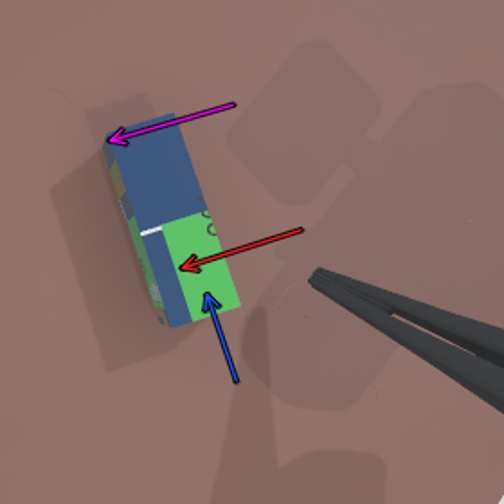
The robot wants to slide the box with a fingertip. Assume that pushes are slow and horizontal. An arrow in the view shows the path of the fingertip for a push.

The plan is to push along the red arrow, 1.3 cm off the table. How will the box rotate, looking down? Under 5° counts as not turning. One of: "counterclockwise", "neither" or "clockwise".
clockwise
